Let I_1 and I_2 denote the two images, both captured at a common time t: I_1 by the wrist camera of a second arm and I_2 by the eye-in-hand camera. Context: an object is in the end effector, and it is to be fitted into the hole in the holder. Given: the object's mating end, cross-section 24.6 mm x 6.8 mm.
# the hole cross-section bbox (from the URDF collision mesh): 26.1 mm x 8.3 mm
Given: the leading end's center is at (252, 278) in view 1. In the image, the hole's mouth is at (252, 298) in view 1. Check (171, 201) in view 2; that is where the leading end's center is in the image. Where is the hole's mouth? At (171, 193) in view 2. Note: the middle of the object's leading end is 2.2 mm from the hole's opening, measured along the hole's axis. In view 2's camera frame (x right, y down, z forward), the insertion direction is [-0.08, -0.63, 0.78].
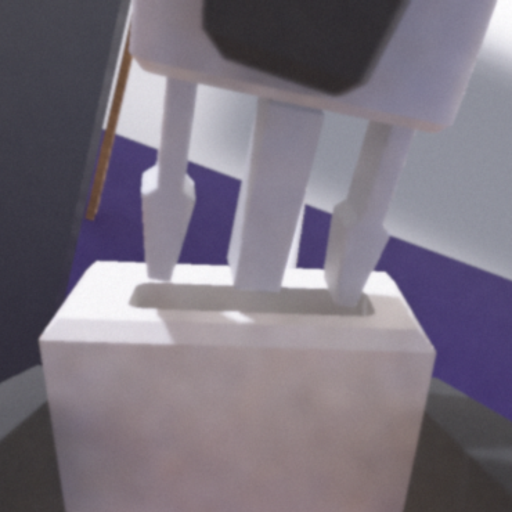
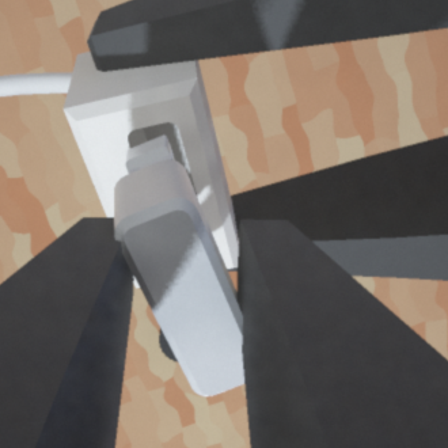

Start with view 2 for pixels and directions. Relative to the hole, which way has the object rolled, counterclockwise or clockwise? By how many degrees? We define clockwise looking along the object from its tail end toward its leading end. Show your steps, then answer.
Across its leading end, its midline runs from (153, 209) to (190, 194)
Matched to the hole, that would run from (152, 207) to (191, 196)
So it's rolled about 7° counterclockwise
Answer: Counterclockwise, 7°
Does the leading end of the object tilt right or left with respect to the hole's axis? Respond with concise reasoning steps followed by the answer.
Leading end at (171, 201)
30 mm back along its center line: (193, 300)
If it were straight, that would be at (177, 336)
The difference has a component of 17.4 px right
At about 8.02 px/mm, that's 17.4 / 8.02 = 2.2 mm
Its tail end leans asin(2.2 / 30) = 4° that way, so its leading end points left
Answer: Left
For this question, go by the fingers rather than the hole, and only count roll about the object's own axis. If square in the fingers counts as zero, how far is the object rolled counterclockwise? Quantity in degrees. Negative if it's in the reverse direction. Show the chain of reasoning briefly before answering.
Across its leading end, its midline runs from (153, 209) to (190, 194)
Square in the fingers, that would run from (151, 202) to (192, 201)
So it's rolled about 22° counterclockwise
Answer: +22
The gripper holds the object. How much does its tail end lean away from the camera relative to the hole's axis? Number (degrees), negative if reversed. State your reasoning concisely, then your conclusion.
Leading end at (171, 201)
30 mm back along its center line: (193, 300)
If it were straight, that would be at (177, 336)
The difference has a component of 31.3 px toward the camera
At about 5.63 px/mm, that's 31.3 / 5.63 = 5.6 mm
Its tail end leans asin(5.6 / 30) = 11° that way, so its leading end points away from the camera
Answer: -11
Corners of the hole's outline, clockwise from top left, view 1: (137, 281), (365, 289), (378, 317), (124, 308)
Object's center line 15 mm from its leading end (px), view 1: (284, 131)
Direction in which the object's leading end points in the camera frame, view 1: [-0.21, 0.77, 0.60]
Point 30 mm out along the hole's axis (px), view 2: (176, 323)
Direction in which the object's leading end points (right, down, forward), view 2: [-0.15, -0.47, 0.87]
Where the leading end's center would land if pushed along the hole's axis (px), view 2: (171, 194)
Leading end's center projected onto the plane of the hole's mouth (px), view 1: (251, 298)
